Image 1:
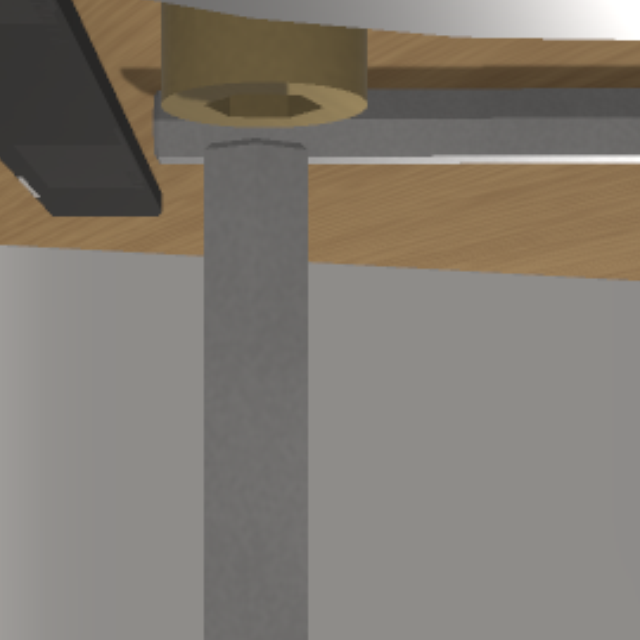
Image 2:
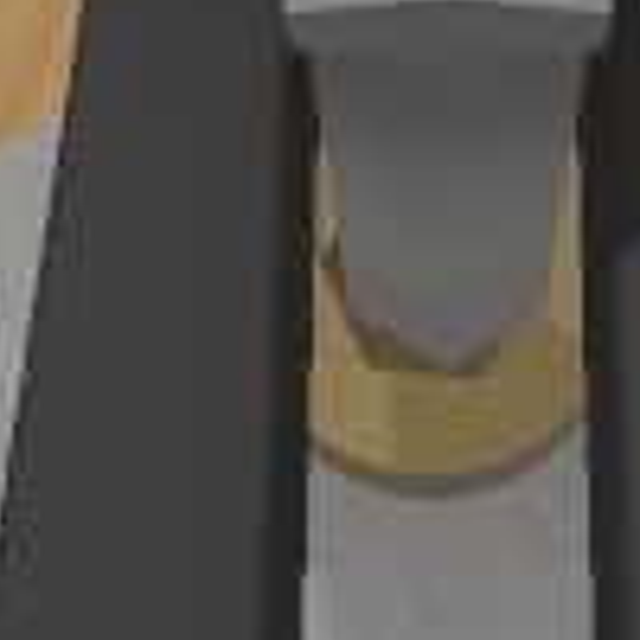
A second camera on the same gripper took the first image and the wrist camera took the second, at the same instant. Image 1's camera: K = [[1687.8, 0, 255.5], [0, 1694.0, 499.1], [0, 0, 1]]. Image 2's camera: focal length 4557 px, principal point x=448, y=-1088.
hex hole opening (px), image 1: x=264, y=106
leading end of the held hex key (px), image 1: x=256, y=148
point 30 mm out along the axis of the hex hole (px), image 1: x=264, y=482
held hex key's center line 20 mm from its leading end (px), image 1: x=256, y=398
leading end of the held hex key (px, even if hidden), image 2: x=448, y=252
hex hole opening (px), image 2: x=432, y=271
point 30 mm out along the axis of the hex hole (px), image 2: x=429, y=165
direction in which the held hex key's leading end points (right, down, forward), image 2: [0.00, 0.40, 0.92]
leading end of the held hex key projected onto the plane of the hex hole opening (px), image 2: x=448, y=263
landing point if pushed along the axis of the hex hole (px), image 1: x=256, y=107
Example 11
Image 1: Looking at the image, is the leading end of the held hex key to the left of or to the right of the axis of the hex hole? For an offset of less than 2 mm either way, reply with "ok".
ok
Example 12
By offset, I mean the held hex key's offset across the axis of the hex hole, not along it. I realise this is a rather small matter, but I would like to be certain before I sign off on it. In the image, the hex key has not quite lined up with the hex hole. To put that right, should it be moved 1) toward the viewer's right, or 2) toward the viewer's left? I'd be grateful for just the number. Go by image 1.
1
